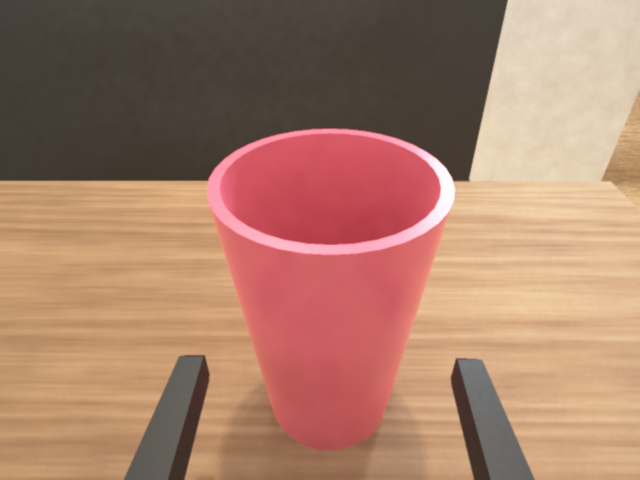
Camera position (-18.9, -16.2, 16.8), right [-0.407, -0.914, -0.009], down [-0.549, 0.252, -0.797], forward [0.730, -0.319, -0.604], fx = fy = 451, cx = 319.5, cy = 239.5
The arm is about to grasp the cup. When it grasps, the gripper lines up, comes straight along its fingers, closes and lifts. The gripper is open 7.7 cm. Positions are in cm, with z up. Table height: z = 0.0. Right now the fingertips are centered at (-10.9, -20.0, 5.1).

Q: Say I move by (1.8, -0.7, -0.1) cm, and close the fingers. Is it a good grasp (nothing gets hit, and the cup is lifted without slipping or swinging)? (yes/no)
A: yes

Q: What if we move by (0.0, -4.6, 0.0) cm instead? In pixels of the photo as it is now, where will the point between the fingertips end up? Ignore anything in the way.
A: (449, 321)

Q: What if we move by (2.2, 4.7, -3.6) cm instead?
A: (187, 426)

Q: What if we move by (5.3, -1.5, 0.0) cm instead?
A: (307, 257)

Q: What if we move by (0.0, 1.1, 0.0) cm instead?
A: (296, 378)
